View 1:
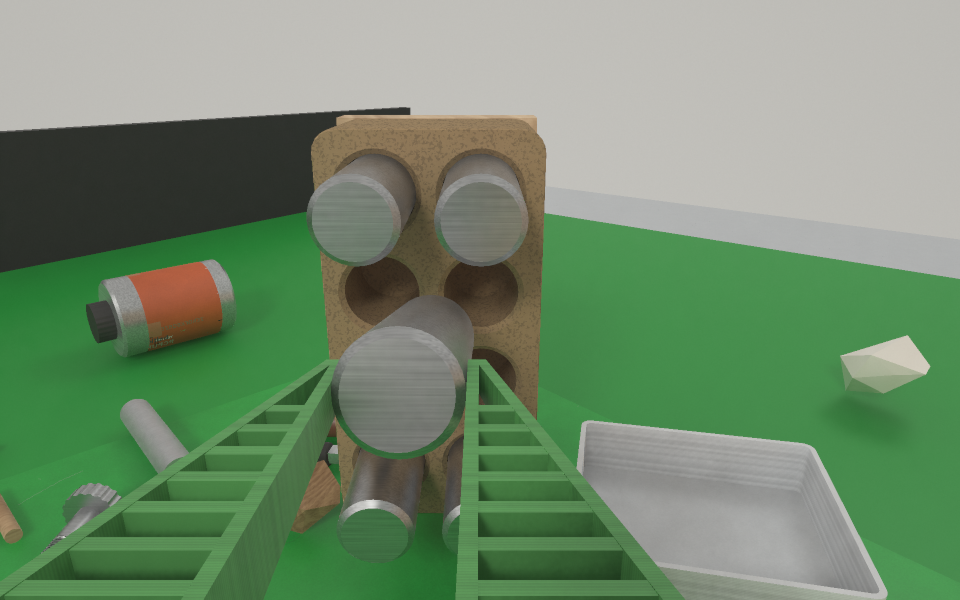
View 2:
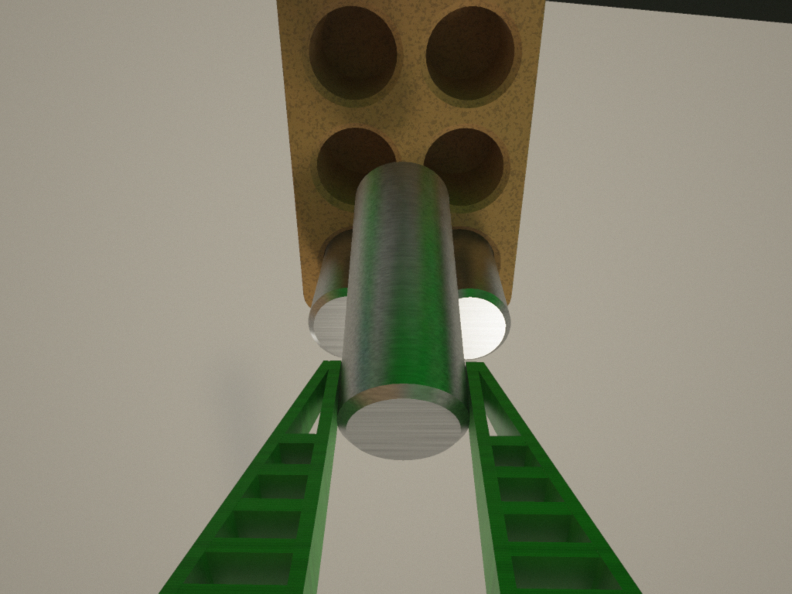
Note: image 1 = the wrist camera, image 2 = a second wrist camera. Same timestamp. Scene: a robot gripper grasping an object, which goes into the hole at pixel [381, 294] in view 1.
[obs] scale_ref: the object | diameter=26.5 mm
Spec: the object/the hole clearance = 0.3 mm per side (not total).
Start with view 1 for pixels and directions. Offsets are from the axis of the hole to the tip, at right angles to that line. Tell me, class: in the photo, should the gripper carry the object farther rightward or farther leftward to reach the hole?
It should carry it farther leftward.
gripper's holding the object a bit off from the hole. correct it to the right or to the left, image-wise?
to the left
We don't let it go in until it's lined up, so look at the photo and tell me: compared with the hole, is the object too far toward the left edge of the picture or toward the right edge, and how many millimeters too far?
Toward the right edge, 20.2 mm
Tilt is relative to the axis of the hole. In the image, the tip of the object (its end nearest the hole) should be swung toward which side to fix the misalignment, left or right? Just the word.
left
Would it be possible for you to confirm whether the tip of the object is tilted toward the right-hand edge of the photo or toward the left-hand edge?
It is tilted toward the right-hand edge.
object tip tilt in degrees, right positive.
5
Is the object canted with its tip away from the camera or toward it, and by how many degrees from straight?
Tip away from the camera, 14°
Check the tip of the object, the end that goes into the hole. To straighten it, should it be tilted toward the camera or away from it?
Toward the camera
